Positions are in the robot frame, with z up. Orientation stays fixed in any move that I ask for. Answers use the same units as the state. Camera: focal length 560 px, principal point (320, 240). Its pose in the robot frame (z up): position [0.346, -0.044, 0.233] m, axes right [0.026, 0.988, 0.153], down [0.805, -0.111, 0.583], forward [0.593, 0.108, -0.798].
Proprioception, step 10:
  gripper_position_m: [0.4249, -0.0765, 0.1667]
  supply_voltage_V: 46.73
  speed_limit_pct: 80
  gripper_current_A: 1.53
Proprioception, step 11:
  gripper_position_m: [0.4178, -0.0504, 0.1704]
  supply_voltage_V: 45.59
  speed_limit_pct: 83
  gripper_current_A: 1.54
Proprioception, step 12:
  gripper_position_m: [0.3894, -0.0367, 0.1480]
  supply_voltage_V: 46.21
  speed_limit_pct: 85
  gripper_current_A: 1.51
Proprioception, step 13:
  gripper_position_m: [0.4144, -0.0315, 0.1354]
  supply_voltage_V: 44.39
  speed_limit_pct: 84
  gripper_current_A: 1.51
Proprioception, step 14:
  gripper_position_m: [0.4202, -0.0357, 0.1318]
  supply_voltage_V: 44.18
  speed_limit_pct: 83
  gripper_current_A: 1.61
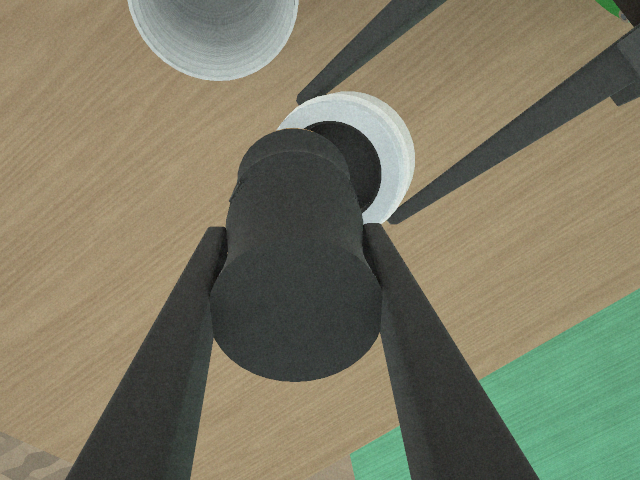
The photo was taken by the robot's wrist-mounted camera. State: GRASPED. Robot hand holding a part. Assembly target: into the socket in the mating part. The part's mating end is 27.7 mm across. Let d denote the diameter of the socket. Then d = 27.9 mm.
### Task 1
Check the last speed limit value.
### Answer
83%
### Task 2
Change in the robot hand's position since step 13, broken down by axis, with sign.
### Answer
[0.0058, -0.0042, -0.0036]
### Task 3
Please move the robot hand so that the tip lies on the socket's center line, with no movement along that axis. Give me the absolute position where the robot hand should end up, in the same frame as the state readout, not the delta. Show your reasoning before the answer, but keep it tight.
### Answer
Now at [0.4202, -0.0357, 0.1318]
Move by [-0.0003, 0.0087, 0.0038]
x: 0.4202 - 0.0003 = 0.4199
y: -0.0357 + 0.0087 = -0.0270
z: 0.1318 + 0.0038 = 0.1356
Final answer: [0.4199, -0.0270, 0.1356]
